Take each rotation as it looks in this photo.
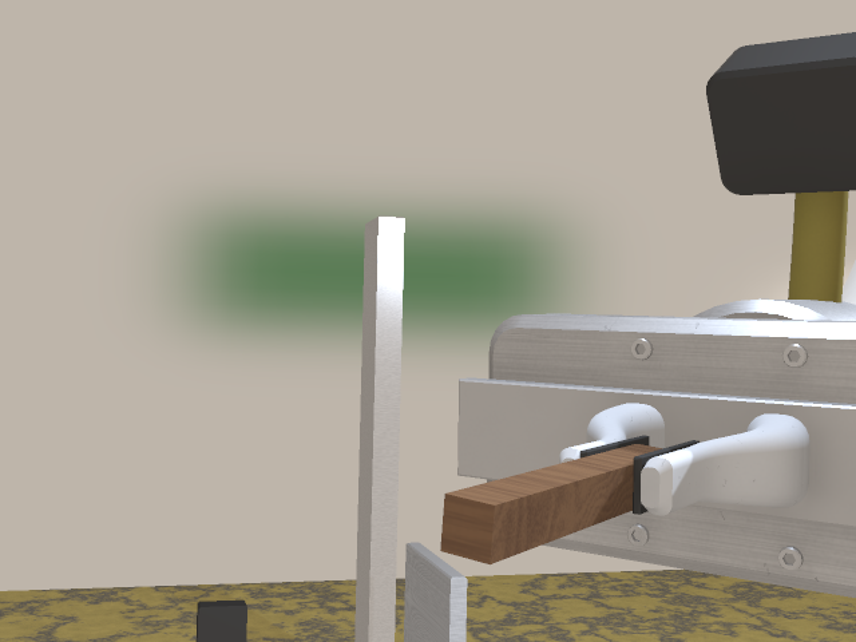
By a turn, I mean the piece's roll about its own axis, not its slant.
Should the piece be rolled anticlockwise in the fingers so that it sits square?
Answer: yes
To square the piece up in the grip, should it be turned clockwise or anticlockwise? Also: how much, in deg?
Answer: anticlockwise, 4 degrees
